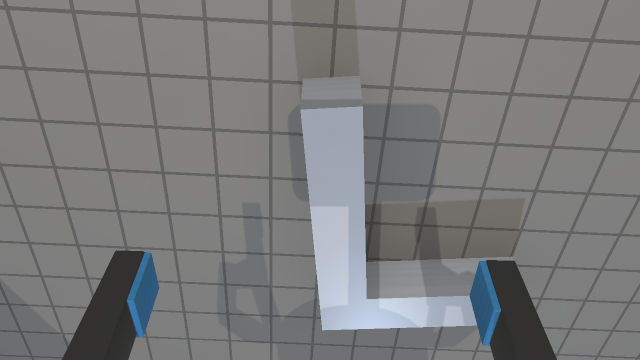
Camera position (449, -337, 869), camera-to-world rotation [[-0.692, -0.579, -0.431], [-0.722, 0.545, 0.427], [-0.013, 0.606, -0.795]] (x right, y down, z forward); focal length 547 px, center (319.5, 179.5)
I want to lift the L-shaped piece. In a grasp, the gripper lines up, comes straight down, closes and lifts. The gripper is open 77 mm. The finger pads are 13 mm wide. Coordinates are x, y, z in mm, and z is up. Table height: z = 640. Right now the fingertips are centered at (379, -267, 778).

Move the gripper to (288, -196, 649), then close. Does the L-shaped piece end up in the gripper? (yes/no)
yes
